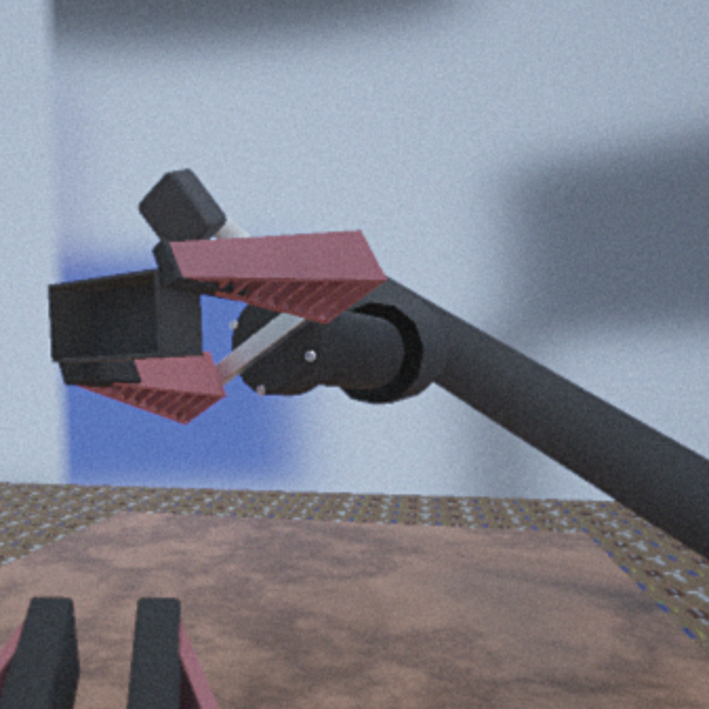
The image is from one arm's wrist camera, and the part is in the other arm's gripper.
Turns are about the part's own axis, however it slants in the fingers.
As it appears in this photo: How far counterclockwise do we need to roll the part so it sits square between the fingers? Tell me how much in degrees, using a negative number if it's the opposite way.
+29
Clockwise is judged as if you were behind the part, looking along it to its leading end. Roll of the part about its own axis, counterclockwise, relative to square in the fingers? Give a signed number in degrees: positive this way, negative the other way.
+29
